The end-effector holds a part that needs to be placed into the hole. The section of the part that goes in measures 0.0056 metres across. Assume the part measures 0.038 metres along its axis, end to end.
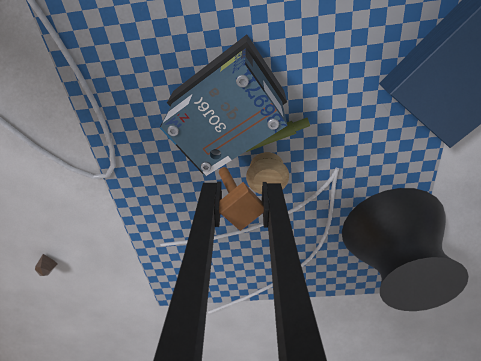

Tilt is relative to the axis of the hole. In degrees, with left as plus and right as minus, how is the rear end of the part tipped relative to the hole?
-18.0°
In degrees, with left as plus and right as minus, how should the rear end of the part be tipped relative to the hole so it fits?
+18.0°
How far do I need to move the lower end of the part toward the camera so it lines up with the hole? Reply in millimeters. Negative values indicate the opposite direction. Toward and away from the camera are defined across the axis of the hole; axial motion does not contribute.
4
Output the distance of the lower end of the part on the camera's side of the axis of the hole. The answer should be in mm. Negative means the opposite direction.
-4
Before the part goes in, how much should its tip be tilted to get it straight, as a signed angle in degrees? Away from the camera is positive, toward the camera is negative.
-4.7°
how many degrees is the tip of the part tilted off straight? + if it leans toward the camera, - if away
-4.7°
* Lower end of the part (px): (223, 171)
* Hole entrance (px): (215, 154)
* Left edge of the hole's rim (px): (209, 153)
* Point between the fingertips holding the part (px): (241, 190)
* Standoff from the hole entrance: 10 mm
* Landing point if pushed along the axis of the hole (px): (224, 162)
